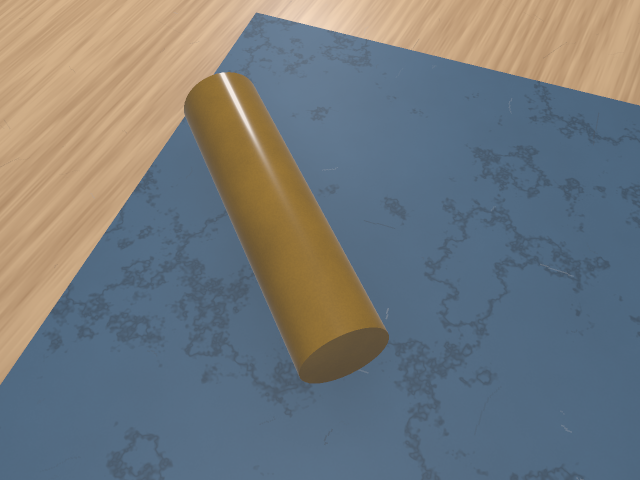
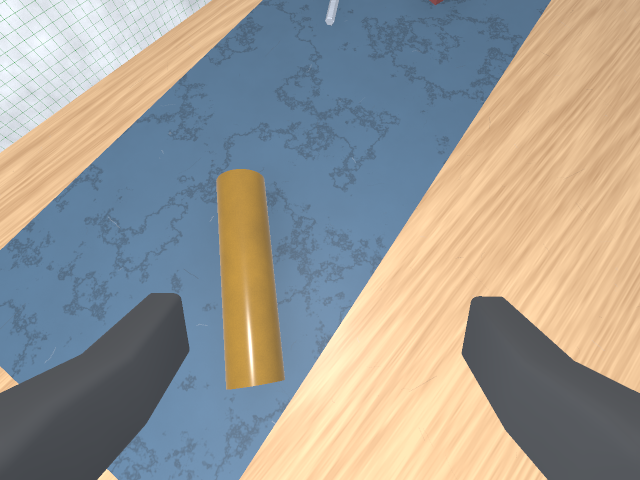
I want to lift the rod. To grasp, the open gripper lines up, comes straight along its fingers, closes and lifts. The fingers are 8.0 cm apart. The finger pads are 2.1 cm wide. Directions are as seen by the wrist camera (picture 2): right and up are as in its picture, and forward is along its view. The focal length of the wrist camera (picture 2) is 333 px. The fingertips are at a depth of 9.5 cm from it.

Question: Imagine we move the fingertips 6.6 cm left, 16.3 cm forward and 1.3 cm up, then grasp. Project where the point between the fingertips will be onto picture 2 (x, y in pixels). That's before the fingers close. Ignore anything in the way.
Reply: (237, 254)

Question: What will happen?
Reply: It's held firmly, and lifts cleanly.

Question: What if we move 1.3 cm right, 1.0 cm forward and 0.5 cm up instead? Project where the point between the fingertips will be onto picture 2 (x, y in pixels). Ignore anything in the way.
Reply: (366, 301)

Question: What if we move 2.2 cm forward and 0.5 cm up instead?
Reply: (323, 294)

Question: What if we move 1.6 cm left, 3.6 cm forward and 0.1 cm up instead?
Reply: (283, 300)

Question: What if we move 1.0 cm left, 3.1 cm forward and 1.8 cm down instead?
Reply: (296, 351)

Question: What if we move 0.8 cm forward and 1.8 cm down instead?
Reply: (324, 375)

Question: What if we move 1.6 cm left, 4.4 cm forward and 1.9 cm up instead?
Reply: (285, 254)

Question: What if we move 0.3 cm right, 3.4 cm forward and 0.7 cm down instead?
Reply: (332, 321)

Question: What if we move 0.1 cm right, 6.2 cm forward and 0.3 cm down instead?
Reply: (325, 298)
